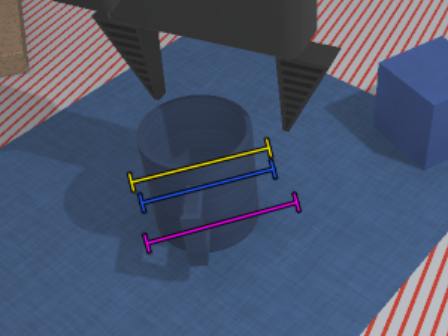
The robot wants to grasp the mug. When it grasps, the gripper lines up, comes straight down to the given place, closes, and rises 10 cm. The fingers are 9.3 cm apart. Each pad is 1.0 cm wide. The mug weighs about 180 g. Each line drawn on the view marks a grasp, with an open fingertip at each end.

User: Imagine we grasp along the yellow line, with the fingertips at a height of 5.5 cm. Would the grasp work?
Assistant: Yes.
